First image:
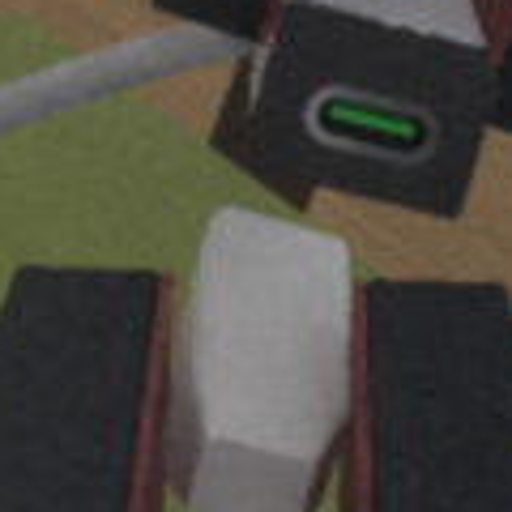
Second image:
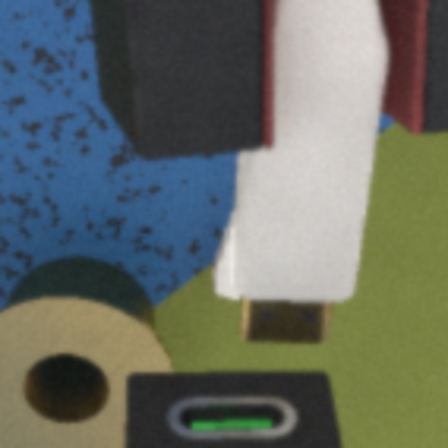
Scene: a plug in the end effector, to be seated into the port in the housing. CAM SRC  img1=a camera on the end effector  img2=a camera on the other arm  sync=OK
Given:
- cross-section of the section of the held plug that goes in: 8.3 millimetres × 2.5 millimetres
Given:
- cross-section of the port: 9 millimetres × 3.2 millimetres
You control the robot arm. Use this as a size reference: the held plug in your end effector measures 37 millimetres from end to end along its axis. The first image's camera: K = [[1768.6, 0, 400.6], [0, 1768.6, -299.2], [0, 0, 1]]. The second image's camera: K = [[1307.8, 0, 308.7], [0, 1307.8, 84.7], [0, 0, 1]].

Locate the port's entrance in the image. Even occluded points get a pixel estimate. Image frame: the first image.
(372, 124)
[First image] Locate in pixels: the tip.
(271, 232)
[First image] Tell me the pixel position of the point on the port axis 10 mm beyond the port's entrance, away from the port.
(378, 174)
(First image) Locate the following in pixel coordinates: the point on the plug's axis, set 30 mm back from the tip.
(254, 430)
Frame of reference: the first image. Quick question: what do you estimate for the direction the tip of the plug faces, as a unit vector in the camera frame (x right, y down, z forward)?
[-0.04, -0.11, 0.99]
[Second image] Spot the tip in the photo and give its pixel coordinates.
(283, 336)
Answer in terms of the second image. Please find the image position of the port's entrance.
(232, 417)
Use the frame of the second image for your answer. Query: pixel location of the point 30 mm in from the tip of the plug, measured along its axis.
(317, 40)
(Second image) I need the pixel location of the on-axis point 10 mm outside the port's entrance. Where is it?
(238, 320)
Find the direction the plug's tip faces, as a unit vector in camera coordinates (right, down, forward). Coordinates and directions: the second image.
[-0.10, 0.88, 0.46]
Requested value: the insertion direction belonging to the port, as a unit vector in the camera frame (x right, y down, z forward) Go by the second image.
[-0.08, 0.89, 0.45]
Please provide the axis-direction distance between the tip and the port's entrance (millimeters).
0.2 mm
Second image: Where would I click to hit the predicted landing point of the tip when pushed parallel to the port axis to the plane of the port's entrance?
(283, 338)
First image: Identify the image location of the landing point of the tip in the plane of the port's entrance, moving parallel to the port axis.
(271, 231)
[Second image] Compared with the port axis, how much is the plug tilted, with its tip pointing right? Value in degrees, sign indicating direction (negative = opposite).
-1
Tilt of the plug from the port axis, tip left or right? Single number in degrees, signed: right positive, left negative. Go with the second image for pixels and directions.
-1
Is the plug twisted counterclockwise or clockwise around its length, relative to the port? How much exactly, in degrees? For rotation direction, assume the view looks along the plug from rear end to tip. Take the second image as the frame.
Clockwise, 2°
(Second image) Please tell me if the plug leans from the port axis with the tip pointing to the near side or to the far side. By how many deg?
Far side, 1°
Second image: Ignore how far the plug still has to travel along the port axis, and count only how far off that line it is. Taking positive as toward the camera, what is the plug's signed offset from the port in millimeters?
-11.1 mm
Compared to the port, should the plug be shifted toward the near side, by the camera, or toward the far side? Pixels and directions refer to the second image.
Toward the near side, 11.1 mm.
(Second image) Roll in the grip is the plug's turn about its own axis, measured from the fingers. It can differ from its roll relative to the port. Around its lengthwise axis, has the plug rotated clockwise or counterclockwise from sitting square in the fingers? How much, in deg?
Clockwise, 14°
